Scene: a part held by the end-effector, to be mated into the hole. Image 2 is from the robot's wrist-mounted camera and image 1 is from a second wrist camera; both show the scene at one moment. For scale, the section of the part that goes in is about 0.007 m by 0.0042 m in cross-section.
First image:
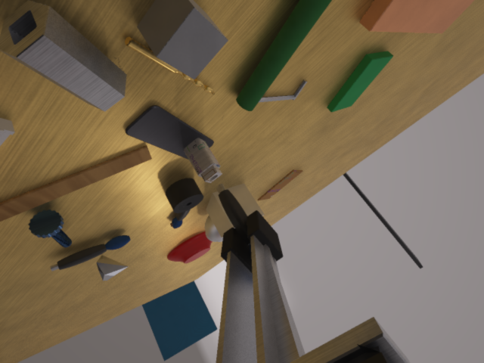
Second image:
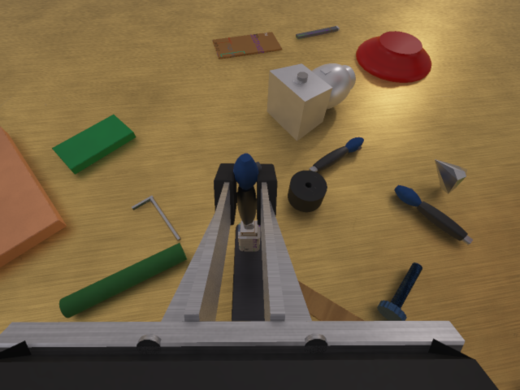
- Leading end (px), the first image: [219, 186]
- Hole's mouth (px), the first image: [213, 177]
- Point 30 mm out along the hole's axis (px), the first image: [232, 209]
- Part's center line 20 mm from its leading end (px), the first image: [232, 207]
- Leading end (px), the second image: [247, 223]
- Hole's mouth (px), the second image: [249, 226]
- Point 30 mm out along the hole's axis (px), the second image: [248, 207]
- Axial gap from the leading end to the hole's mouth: 9.2 mm
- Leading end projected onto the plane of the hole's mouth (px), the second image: [247, 228]
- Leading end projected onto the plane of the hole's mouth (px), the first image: [213, 176]
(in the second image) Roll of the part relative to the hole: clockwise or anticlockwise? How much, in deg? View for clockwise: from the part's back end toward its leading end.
Hard to tell from this view: probably between 21.0° anticlockwise and 49.0° anticlockwise. I'd look again from closer, or from another side.
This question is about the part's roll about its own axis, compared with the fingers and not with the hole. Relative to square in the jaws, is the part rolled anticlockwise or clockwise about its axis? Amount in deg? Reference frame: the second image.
Unclear from this view: probably between 13.0° anticlockwise and 41.0° anticlockwise. A closer look or another angle would help.
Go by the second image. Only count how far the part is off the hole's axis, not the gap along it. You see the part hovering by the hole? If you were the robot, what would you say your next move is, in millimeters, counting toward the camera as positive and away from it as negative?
-1.6 mm
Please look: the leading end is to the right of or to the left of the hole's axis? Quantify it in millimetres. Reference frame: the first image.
0.5 mm right
